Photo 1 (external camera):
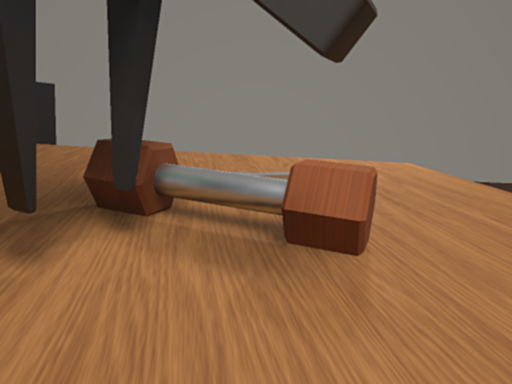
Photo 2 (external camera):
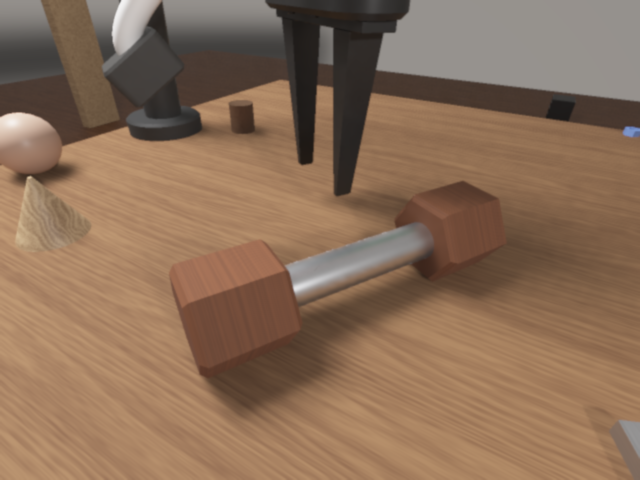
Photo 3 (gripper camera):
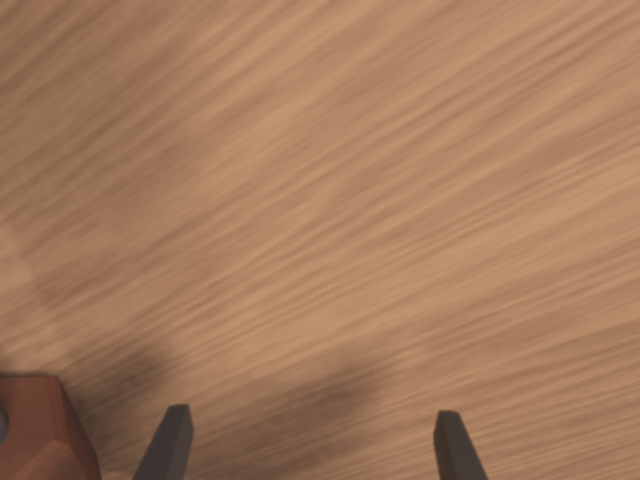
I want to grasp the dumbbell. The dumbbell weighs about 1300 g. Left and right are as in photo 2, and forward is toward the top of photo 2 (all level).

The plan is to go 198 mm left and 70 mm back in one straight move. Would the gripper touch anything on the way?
Yes
